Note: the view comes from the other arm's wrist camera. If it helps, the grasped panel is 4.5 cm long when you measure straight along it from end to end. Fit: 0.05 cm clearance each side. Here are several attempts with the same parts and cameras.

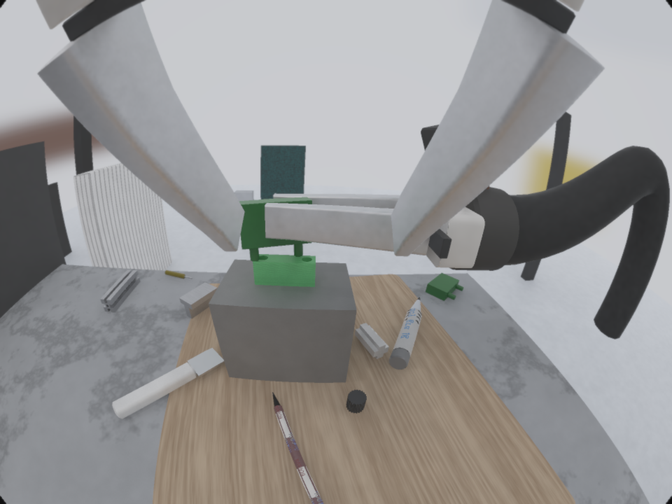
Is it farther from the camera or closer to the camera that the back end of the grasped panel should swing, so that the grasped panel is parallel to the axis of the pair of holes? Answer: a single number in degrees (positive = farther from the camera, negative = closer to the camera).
-3
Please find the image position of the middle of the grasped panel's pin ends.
(276, 257)
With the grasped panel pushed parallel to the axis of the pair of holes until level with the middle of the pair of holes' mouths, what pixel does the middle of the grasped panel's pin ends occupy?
(276, 258)

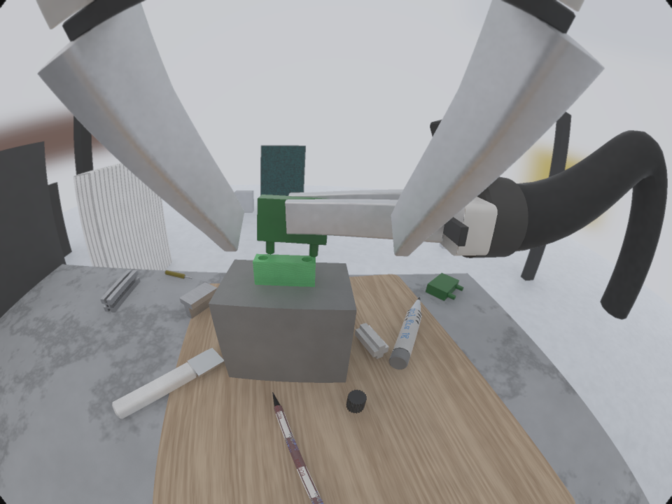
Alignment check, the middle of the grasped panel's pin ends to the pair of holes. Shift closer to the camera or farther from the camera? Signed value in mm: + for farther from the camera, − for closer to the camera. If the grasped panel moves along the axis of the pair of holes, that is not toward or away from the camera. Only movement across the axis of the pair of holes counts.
-5
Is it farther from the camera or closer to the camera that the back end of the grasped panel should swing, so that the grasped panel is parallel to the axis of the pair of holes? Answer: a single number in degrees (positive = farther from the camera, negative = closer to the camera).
-2
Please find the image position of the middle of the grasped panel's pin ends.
(291, 254)
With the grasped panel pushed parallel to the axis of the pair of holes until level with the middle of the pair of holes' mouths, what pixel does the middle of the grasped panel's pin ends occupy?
(291, 255)

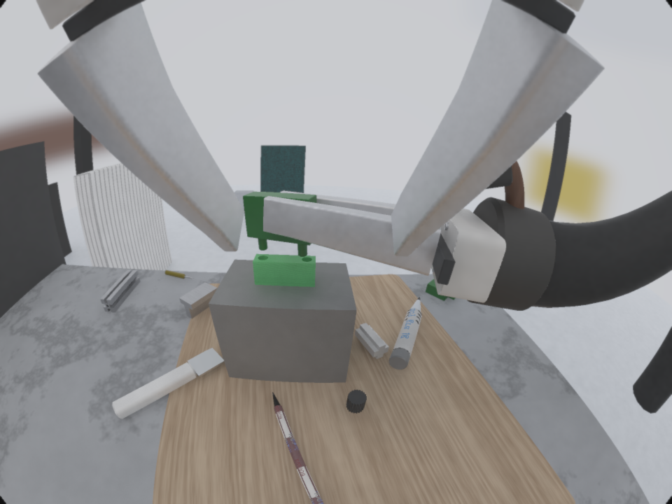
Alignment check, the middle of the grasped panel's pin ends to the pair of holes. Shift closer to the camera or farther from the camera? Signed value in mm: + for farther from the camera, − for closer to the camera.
-2
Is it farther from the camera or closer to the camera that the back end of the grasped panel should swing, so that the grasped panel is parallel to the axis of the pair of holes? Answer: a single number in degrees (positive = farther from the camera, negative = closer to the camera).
1
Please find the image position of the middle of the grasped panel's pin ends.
(282, 251)
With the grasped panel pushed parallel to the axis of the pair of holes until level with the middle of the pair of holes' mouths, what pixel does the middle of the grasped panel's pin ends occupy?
(282, 257)

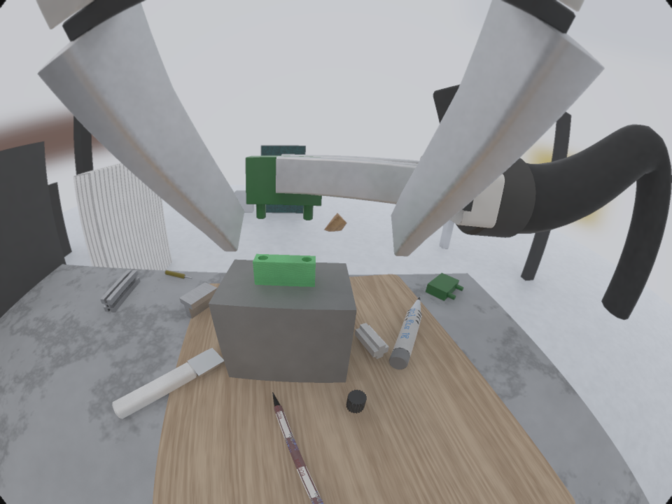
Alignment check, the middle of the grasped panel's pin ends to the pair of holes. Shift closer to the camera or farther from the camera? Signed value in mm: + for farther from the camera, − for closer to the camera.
0
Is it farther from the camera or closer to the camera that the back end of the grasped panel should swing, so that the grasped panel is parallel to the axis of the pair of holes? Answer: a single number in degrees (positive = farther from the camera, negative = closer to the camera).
0
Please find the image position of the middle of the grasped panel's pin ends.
(284, 218)
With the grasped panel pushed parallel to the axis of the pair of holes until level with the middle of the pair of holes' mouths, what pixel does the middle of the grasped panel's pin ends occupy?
(284, 258)

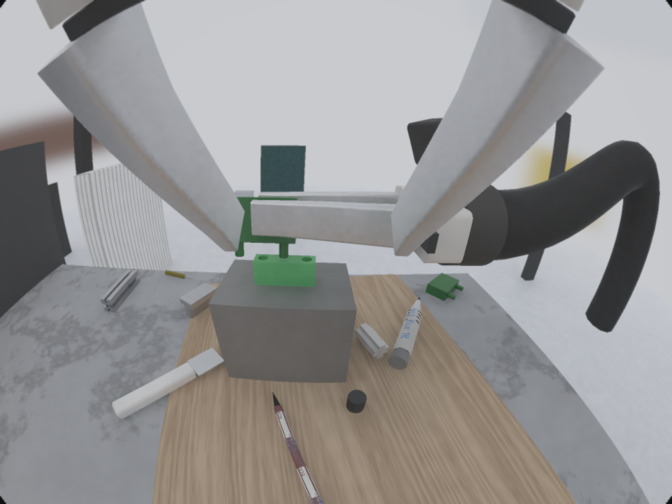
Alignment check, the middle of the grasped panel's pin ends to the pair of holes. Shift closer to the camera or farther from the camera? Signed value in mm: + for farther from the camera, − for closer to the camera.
2
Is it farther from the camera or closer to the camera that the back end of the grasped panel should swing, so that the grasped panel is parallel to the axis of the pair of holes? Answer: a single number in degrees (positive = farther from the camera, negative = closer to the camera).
-12
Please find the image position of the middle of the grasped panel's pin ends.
(261, 256)
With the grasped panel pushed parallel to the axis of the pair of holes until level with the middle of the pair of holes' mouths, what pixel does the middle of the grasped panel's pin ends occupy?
(261, 260)

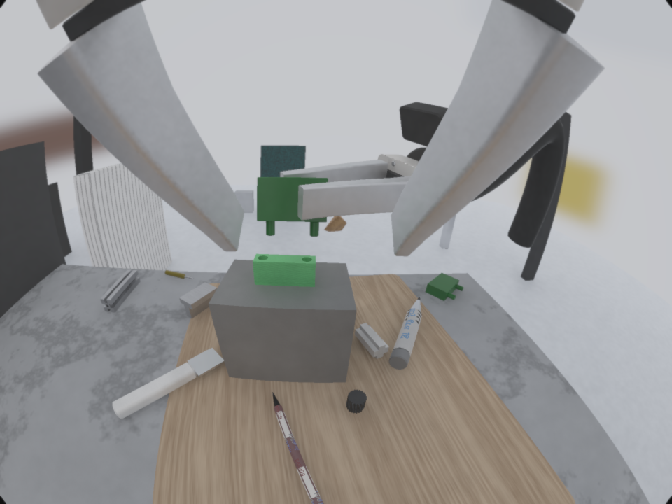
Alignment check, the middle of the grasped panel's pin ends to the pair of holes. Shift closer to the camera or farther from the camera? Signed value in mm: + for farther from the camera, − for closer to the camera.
-8
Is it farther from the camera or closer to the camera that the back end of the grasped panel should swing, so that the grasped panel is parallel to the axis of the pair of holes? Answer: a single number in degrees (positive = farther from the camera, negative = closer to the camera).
-10
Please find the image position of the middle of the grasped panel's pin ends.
(292, 235)
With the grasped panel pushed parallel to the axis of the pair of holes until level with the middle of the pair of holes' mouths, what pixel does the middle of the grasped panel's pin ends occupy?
(292, 254)

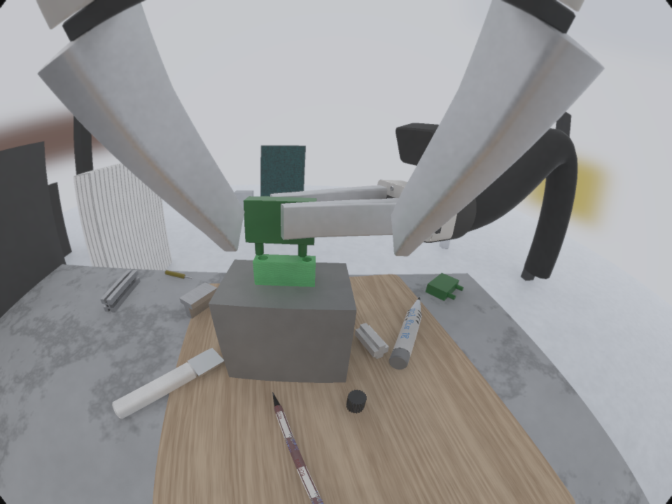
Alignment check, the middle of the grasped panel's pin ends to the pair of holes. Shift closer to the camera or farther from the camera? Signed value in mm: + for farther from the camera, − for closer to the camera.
-5
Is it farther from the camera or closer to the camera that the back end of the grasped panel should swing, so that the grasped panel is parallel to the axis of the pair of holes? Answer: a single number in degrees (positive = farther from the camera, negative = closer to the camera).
-1
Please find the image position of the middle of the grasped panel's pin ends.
(280, 254)
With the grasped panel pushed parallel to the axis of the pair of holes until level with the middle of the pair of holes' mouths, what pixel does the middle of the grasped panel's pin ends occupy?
(280, 255)

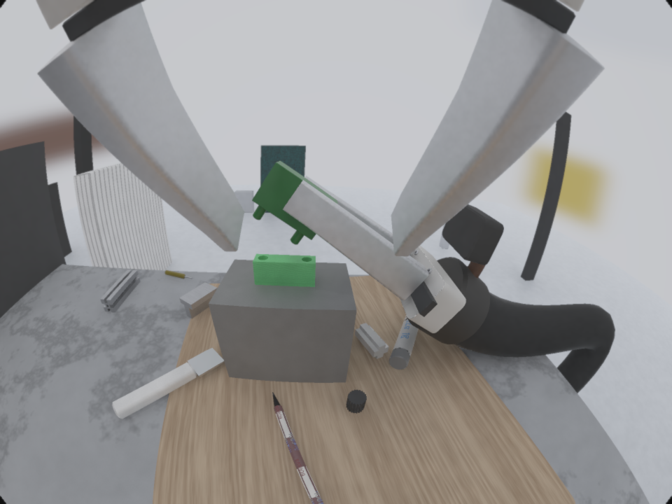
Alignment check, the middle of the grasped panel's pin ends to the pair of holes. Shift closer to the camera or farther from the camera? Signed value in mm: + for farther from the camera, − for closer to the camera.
-6
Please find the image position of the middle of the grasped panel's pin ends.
(275, 230)
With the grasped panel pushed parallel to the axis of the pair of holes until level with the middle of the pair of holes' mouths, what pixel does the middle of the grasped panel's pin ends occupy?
(275, 255)
